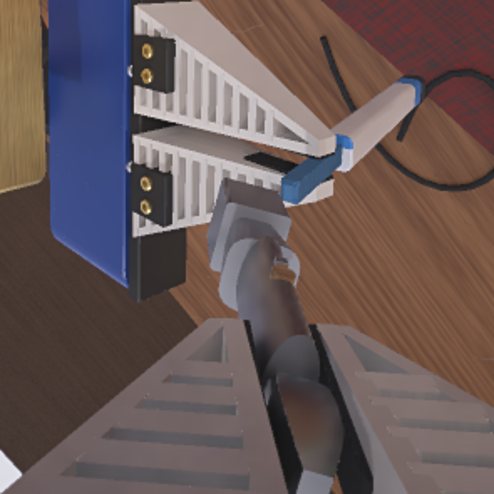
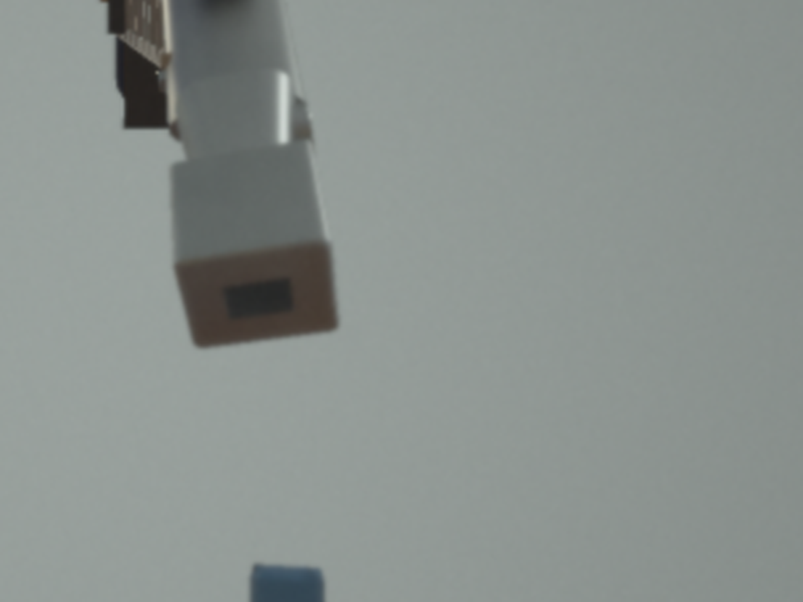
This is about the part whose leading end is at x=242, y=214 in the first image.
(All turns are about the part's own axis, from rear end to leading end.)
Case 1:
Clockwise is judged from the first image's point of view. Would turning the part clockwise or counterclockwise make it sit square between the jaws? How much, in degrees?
13° counterclockwise

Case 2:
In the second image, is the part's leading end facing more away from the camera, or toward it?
toward
